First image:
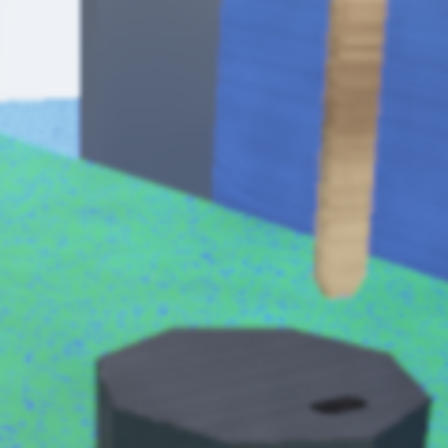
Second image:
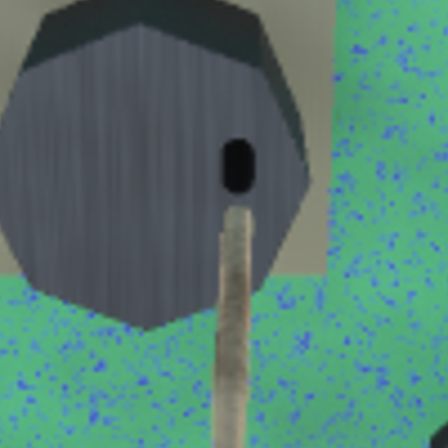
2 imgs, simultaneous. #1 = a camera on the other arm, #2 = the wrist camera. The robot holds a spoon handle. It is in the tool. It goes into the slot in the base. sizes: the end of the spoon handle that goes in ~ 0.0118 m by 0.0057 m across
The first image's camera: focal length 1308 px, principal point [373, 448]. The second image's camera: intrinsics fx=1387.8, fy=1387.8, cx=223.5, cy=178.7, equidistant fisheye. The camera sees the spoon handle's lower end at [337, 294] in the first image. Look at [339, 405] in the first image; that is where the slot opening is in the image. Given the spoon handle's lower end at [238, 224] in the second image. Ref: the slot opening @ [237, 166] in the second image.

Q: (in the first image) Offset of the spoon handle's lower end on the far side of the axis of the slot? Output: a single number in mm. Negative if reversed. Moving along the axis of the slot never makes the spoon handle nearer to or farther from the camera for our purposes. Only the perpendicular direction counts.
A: -1.7
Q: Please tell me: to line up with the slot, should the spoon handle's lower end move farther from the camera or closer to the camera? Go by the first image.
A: farther
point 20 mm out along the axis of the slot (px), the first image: [347, 313]
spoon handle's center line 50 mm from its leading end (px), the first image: [356, 32]
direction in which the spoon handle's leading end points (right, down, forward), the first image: [-0.08, 0.92, 0.37]
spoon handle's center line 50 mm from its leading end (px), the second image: [232, 346]
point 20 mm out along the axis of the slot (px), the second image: [238, 203]
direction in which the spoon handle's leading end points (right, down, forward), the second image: [0.03, -0.38, 0.92]
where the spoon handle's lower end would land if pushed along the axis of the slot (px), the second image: [236, 178]
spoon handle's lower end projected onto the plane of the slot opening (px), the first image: [327, 407]
